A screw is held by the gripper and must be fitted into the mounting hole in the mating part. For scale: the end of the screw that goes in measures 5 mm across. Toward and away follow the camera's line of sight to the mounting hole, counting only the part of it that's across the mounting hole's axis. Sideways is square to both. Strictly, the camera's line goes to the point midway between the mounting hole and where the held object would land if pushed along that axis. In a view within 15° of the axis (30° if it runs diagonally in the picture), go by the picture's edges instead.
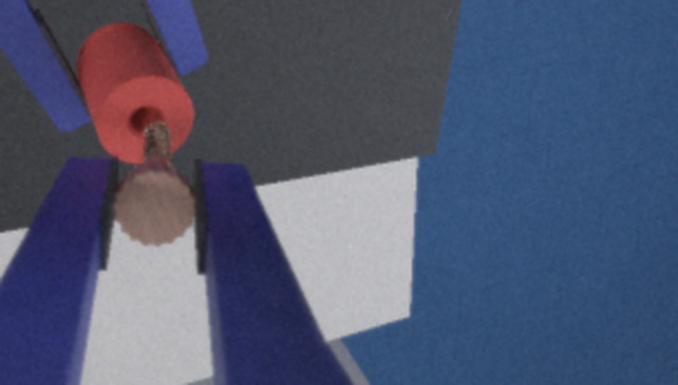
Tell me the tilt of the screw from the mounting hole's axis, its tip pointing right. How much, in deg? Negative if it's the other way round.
9
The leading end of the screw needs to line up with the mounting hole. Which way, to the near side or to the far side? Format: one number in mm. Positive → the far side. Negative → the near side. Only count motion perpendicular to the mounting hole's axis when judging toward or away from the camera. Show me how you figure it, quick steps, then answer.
Tip at (157, 134), mounting hole at (145, 121)
Gap along the axis ≈ 0.9 mm
Pushed straight in, it lands at (156, 131)
Its miss has a component of 14.2 px to the far side
Scale that way ≈ 4.6 px/mm
Offset = 14.2 / 4.6 = 3.1 mm
Final answer: -3.1
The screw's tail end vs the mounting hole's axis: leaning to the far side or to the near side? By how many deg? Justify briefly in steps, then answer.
Tip at (157, 134)
30 mm back along its center line: (155, 197)
If it were straight, that would be at (202, 229)
The difference has a component of 43.0 px to the near side
At about 5.14 px/mm, that's 43.0 / 5.14 = 8.4 mm
Its tail end leans asin(8.4 / 30) = 16° that way, so its tip points to the far side
Final answer: near side, 16°
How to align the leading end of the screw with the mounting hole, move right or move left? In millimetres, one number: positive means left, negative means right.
1.0
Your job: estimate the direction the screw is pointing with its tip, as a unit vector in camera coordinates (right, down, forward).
[0.02, -0.36, 0.93]
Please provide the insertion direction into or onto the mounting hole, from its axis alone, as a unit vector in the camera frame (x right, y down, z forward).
[-0.23, -0.53, 0.82]
